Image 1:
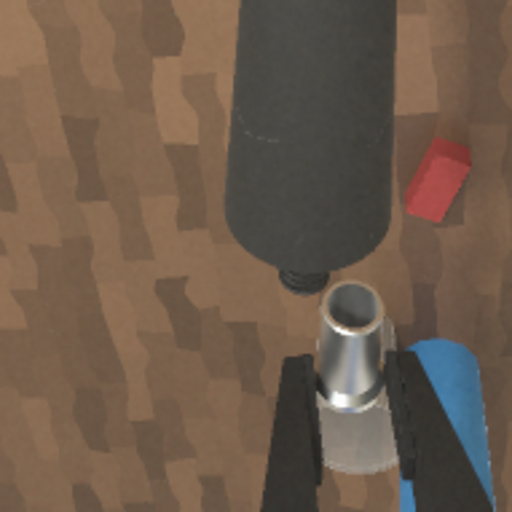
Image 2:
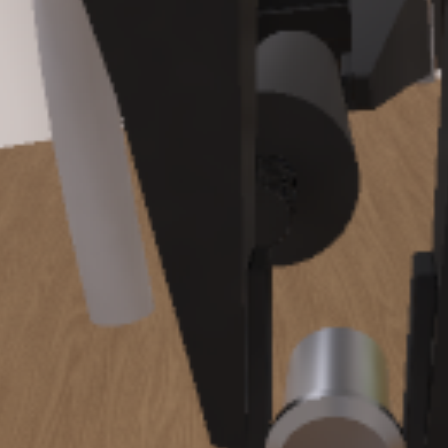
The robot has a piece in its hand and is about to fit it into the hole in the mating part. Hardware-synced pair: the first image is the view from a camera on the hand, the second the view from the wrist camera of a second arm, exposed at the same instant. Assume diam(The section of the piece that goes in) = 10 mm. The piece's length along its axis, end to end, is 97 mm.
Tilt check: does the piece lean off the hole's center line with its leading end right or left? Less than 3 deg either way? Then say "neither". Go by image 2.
neither
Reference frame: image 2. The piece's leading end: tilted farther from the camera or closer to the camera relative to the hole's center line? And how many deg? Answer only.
0 deg
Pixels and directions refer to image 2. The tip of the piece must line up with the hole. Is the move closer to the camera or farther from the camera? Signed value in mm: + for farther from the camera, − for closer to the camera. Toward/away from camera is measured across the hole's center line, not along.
11.4
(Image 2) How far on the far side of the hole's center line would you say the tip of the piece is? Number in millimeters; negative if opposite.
-11.4
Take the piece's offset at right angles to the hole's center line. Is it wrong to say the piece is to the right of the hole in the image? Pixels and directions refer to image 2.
Yes
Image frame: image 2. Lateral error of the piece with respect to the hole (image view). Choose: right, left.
Left
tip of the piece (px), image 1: [304, 274]
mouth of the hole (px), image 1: [353, 305]
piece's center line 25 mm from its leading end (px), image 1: [309, 171]
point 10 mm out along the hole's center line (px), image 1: [355, 271]
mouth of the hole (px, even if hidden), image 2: [337, 371]
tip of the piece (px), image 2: [259, 218]
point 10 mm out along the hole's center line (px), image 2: [339, 339]
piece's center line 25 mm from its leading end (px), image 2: [271, 169]
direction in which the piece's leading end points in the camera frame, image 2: [-0.04, 0.41, -0.91]
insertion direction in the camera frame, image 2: [-0.04, 0.41, -0.91]
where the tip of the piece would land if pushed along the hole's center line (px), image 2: [245, 281]
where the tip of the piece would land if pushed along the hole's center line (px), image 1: [299, 364]
